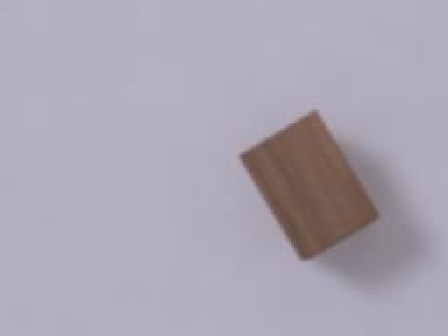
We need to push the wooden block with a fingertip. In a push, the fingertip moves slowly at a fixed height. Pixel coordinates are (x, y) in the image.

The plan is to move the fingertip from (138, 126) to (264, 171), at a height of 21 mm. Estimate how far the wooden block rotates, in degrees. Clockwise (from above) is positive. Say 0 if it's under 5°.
0
